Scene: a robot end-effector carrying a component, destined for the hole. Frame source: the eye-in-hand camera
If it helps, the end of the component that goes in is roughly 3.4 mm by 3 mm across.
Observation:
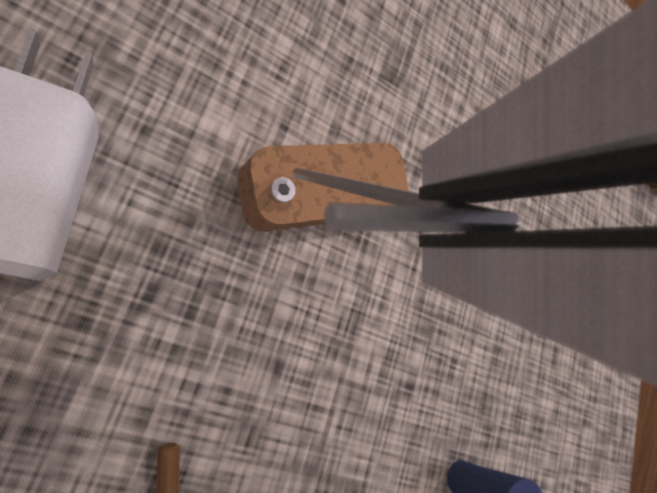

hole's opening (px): [283, 189]
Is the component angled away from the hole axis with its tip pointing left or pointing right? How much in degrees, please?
left, 1°
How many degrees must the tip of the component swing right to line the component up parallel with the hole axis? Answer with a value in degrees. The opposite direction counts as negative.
1
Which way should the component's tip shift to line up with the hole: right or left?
left
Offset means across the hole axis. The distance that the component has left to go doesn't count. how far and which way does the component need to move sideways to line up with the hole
2.6 mm left
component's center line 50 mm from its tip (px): [390, 195]
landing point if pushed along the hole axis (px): [292, 176]
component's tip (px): [297, 173]
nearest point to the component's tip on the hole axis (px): [289, 185]
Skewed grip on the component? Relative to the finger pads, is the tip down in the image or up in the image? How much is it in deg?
up, 14°
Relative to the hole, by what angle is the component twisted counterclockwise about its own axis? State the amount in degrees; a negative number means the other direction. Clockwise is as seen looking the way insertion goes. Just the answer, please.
-8
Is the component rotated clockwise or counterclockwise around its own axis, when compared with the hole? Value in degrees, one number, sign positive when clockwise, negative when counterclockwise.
8
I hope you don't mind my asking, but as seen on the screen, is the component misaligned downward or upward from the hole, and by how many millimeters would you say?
Upward, 4.3 mm
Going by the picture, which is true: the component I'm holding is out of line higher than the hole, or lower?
higher
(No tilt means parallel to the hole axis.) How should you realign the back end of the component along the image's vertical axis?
Tilt it up
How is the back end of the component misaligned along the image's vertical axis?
Tilted down
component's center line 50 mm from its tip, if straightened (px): [392, 104]
